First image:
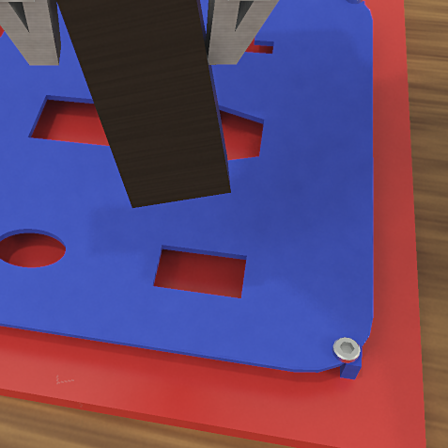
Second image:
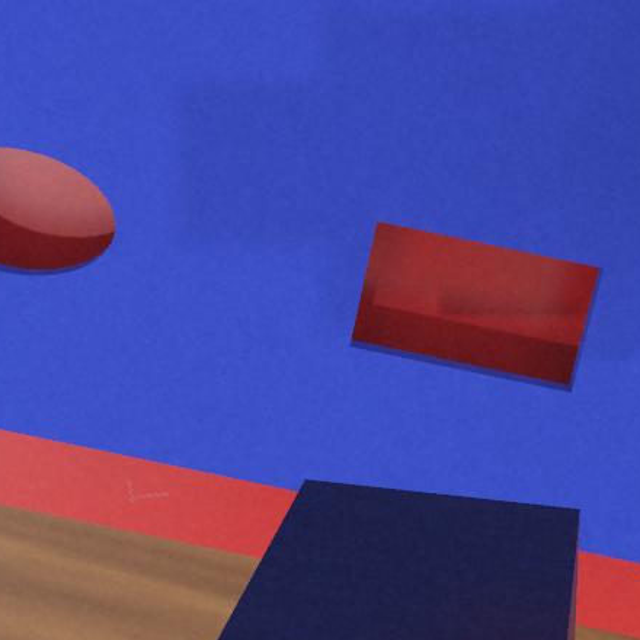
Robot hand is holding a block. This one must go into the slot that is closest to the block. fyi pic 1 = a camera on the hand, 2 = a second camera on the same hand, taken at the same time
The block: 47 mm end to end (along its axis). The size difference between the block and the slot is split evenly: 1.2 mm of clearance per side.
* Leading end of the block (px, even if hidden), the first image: (180, 183)
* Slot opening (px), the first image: (200, 270)
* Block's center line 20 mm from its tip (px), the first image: (155, 89)
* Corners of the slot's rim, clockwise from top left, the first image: (161, 244), (246, 255), (241, 298), (152, 286)
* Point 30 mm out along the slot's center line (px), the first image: (203, 175)
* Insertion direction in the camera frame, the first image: [0.06, 0.57, 0.82]
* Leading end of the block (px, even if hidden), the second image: (439, 559)
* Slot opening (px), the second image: (475, 307)
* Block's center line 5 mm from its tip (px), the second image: (427, 600)
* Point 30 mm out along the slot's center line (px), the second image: (505, 480)
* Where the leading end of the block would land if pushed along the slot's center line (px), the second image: (424, 352)
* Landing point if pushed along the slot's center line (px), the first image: (181, 286)
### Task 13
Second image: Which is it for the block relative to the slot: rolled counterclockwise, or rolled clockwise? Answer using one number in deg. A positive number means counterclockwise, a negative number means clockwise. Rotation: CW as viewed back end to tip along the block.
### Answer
11
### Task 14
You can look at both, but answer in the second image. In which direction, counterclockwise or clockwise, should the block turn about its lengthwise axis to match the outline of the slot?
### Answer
Clockwise
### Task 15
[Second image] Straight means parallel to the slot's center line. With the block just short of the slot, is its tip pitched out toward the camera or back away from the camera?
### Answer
Back away from the camera
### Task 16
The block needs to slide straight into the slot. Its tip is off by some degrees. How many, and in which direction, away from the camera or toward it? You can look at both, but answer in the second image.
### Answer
4 degrees, away from the camera.
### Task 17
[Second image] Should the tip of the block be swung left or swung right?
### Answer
It should be swung left.
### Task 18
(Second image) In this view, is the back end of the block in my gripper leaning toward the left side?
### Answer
Yes
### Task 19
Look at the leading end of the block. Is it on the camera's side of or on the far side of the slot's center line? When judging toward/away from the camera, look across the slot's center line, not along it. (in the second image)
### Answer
Far side
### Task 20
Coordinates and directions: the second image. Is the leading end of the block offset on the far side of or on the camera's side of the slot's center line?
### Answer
Far side
